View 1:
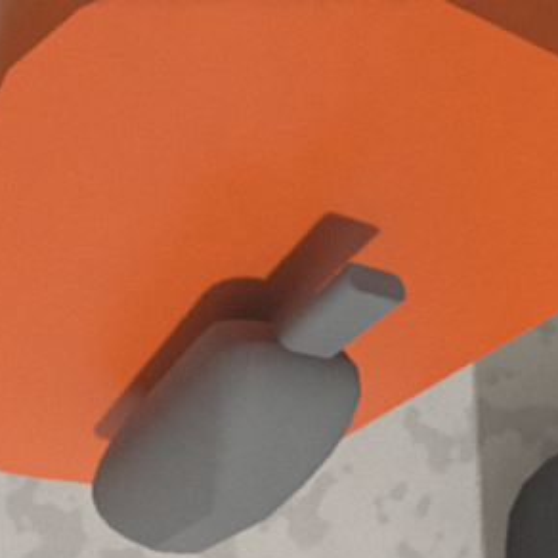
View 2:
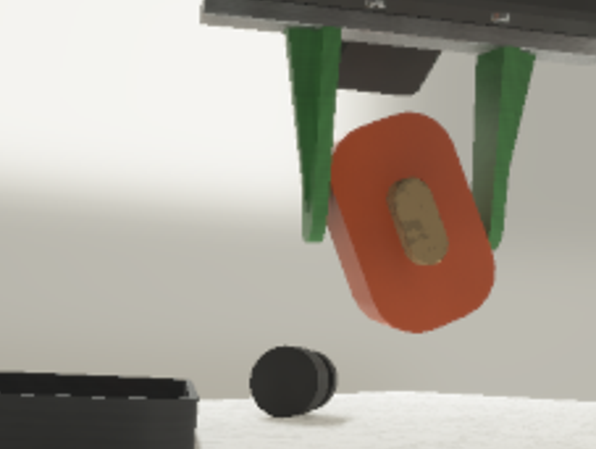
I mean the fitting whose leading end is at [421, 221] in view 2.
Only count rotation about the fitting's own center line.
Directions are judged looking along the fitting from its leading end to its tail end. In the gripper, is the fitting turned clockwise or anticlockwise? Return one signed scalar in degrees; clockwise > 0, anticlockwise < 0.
-23
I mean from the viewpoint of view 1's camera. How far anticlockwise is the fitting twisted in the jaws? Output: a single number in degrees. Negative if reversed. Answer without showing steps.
-23
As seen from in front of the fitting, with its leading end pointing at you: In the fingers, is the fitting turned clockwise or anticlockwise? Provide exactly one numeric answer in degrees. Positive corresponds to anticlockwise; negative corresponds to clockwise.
23
